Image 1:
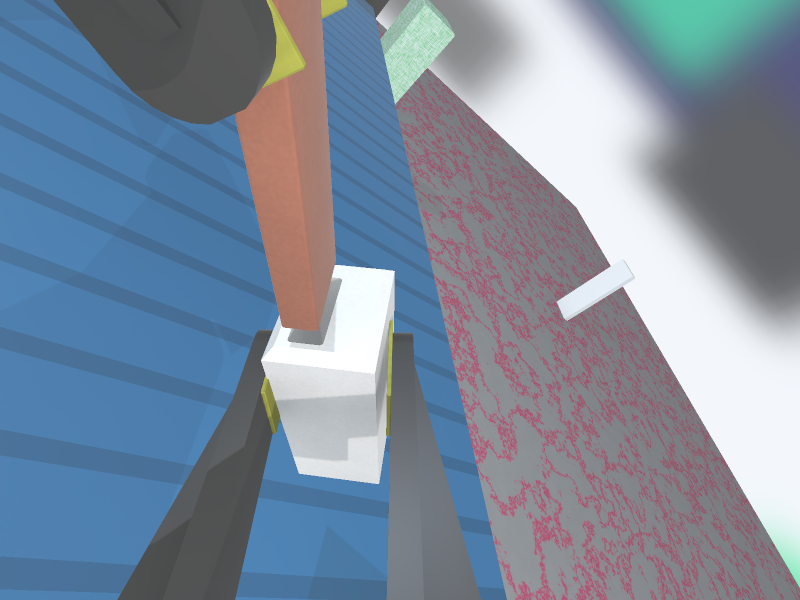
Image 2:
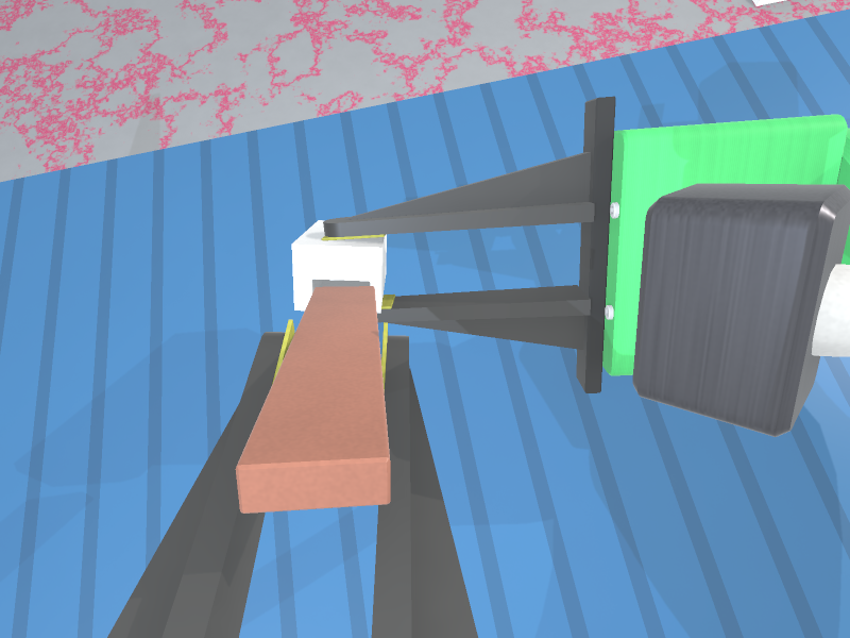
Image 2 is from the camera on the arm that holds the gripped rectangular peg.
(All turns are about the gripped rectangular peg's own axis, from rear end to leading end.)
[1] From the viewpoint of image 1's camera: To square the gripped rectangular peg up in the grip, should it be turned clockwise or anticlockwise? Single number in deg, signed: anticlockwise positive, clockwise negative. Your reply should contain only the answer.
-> -2
